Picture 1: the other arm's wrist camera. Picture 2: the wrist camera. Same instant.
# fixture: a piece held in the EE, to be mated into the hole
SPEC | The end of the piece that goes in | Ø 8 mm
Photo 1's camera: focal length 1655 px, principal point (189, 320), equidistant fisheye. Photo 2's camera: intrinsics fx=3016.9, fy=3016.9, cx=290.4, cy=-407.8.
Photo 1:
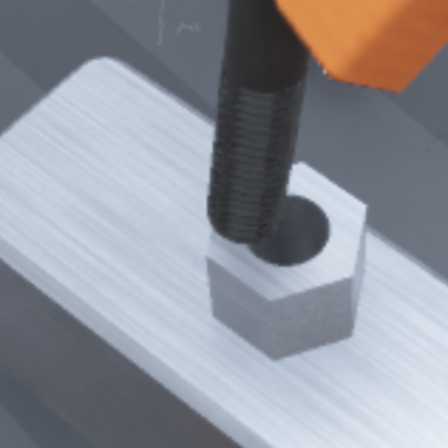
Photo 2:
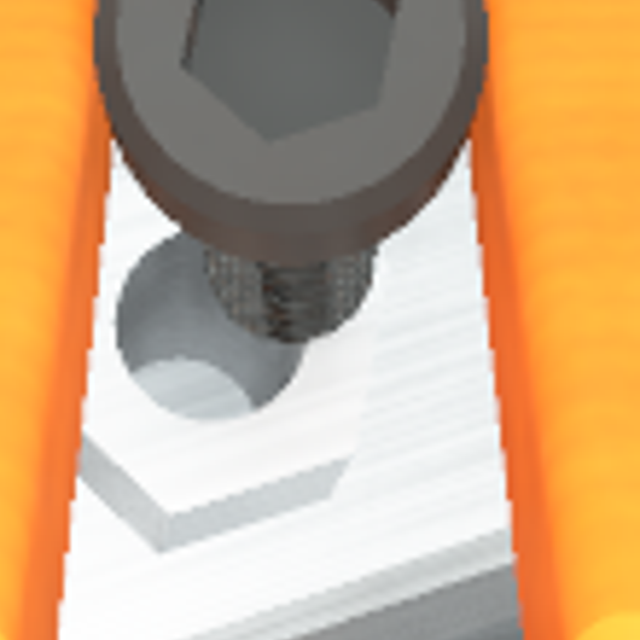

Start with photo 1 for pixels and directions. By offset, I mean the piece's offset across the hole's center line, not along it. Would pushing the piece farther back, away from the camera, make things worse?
Yes
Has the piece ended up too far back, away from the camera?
Yes
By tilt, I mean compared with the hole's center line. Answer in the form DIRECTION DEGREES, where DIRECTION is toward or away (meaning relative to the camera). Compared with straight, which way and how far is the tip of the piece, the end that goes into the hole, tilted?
away 1.8
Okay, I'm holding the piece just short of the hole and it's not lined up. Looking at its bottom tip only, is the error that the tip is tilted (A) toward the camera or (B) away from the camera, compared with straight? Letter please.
B
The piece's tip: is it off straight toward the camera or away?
Away, by 1.8°.
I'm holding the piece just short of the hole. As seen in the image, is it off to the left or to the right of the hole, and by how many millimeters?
To the left, 4 mm
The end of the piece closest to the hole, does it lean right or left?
It leans left.
